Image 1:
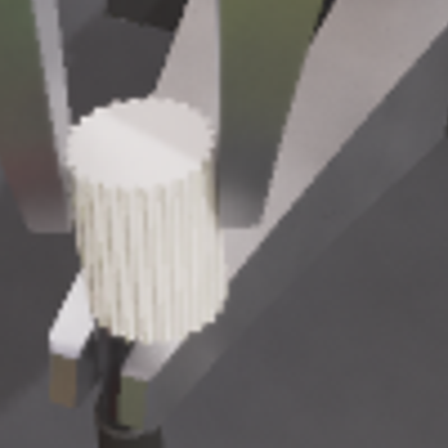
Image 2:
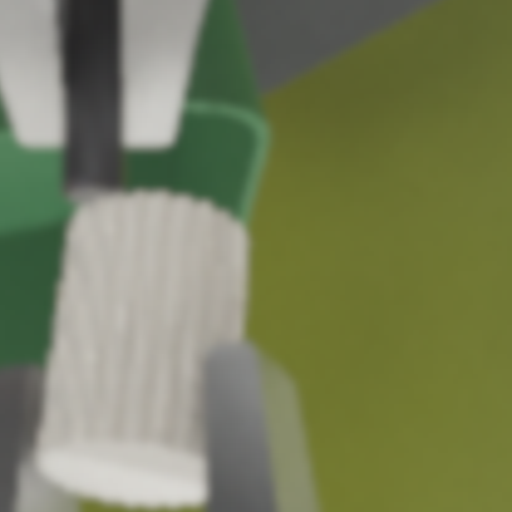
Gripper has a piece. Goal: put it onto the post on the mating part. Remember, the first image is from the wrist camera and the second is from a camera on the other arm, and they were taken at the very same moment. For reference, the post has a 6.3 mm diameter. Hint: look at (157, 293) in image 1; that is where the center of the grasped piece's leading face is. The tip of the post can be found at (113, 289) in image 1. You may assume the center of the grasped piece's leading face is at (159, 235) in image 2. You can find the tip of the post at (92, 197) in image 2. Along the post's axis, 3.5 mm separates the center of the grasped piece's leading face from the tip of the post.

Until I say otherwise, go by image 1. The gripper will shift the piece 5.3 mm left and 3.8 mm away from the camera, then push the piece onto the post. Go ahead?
Not yet. Swing the piece's tail end 9° towards the camera, pivoting on its leading end. Then make that move, and push it straight on.
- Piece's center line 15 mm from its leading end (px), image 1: (146, 199)
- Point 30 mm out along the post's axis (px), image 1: (95, 122)
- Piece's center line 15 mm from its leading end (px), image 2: (143, 383)
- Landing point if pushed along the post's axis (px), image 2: (159, 201)
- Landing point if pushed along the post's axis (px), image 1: (158, 310)
